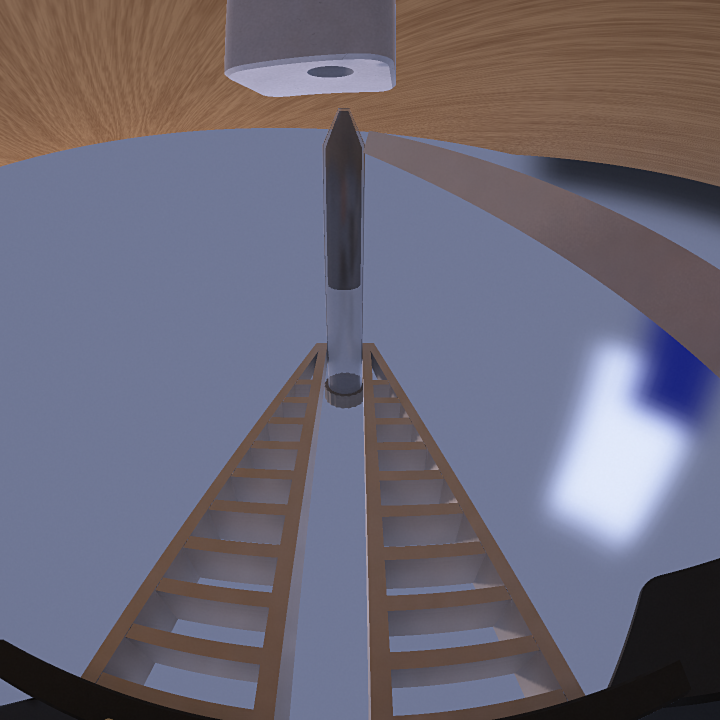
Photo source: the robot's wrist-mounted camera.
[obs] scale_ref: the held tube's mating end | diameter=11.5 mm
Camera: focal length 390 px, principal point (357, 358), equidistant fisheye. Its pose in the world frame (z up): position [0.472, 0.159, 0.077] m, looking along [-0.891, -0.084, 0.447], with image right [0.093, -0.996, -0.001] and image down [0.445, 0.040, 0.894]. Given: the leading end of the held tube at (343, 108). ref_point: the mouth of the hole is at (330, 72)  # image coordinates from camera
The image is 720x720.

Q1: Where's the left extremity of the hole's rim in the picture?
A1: (307, 72)
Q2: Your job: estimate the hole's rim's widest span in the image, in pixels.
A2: 47 px
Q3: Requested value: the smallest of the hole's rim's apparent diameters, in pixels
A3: 12 px
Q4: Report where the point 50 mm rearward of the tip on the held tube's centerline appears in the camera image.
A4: (344, 280)
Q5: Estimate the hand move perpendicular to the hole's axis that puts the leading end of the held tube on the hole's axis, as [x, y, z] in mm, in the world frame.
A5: [-2.2, 3.4, 0.0]
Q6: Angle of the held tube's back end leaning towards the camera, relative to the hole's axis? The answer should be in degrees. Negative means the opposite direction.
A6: -5
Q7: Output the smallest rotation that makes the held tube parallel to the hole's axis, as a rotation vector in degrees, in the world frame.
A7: [0, 5, 0]
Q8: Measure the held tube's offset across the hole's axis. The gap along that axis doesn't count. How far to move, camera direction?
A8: 2.0 mm away from the camera.
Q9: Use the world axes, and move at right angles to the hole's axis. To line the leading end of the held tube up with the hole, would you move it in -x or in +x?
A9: -x
